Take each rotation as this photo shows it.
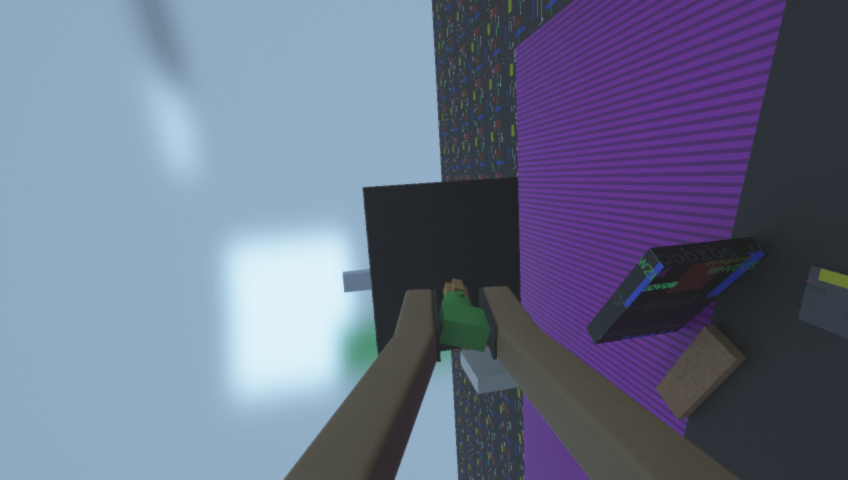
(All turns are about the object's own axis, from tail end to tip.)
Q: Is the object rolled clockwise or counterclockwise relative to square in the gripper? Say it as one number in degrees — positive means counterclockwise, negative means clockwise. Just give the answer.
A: -15
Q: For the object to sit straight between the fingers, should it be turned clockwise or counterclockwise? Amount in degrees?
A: 15° counterclockwise
